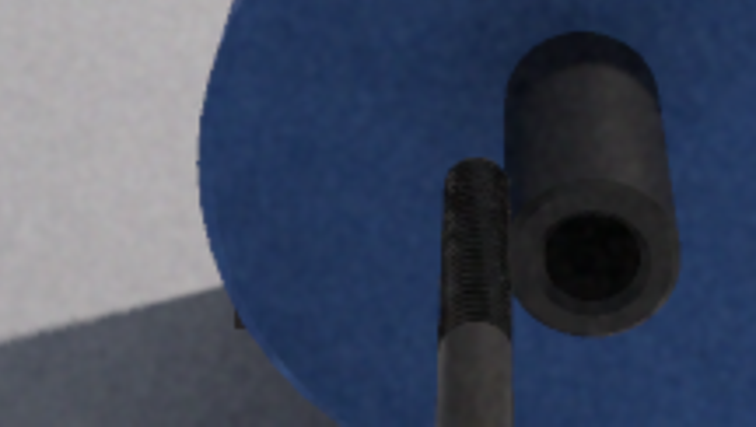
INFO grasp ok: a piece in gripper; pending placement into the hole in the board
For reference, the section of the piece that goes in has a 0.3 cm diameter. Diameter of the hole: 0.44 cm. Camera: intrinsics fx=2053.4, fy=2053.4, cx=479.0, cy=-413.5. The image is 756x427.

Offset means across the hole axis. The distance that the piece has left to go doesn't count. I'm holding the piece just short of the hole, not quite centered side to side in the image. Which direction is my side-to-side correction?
Rightward.
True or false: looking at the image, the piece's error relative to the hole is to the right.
False
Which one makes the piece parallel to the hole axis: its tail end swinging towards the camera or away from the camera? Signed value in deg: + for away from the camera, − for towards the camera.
-2
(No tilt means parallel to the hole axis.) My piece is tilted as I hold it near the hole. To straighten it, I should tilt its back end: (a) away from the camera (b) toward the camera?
b
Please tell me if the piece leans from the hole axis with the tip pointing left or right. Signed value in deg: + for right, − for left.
-1
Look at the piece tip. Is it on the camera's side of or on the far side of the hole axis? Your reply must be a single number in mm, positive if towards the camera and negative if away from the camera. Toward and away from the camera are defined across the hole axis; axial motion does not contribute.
4.1
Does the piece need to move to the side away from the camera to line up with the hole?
Yes
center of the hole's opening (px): (592, 263)
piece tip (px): (476, 184)
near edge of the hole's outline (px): (591, 219)
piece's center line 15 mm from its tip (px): (475, 404)
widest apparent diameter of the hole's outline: 97 px
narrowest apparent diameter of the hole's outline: 87 px
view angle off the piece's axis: 32°
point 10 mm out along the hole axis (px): (601, 401)
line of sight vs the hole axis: 32°
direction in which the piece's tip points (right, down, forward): [0.00, -0.27, 0.96]
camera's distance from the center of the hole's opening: 9.8 cm
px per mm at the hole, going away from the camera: 19.9
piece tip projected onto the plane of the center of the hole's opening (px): (476, 182)
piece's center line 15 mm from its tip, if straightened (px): (468, 391)
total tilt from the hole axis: 2°
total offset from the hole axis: 6.6 mm
